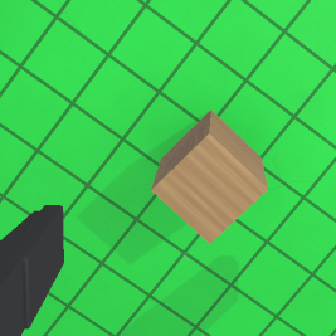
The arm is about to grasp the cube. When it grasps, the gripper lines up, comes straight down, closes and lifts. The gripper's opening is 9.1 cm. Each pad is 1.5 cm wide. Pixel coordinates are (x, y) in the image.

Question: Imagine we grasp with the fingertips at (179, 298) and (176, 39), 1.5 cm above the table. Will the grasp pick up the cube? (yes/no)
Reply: no
